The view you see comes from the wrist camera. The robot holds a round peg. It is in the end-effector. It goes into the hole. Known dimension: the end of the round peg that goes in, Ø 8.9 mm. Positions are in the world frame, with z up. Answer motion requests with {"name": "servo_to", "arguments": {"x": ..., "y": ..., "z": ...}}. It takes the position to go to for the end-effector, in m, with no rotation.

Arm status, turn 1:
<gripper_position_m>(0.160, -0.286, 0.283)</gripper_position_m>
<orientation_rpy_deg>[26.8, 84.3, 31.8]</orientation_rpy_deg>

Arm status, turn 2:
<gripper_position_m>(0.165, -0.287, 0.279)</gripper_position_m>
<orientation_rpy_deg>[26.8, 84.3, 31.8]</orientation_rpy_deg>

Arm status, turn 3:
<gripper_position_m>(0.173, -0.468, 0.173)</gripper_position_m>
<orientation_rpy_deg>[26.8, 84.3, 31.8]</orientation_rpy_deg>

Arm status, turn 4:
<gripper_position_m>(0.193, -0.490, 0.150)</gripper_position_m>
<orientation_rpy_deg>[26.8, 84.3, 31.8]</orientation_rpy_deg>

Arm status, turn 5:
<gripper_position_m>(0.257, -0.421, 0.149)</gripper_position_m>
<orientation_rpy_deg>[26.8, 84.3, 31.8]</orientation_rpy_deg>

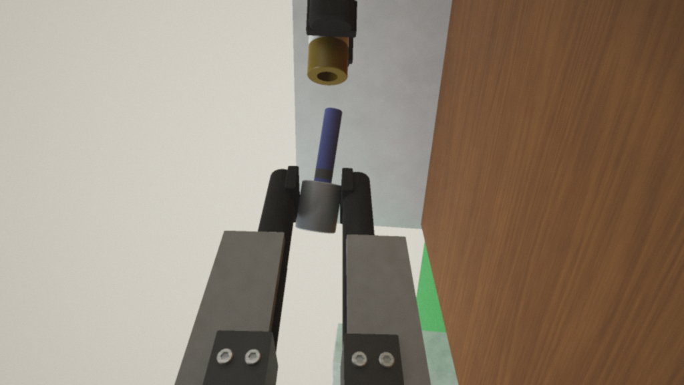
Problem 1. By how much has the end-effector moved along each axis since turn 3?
(0.084, 0.047, -0.024)
